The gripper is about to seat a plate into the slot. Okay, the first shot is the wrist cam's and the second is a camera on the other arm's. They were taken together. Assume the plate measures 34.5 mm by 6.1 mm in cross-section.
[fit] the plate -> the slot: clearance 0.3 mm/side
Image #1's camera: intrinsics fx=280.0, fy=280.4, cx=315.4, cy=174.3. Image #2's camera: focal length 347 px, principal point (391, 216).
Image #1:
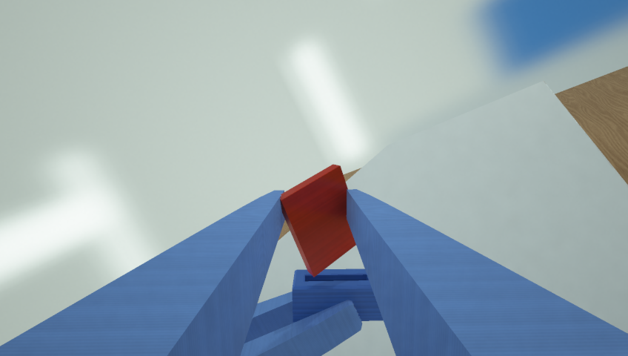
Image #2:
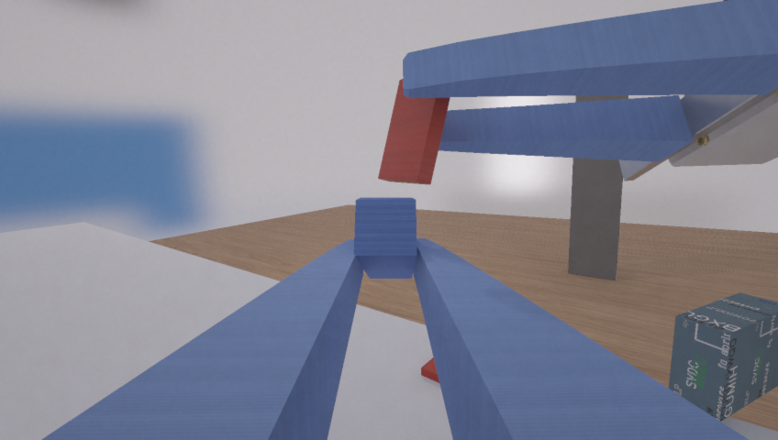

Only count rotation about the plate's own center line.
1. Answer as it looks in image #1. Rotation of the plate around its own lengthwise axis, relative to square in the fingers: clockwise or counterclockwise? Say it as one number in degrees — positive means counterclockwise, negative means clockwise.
33

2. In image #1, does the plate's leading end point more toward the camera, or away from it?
away

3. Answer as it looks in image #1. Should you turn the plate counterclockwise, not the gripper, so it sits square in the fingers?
no

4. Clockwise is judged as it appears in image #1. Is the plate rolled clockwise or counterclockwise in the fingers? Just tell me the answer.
counterclockwise
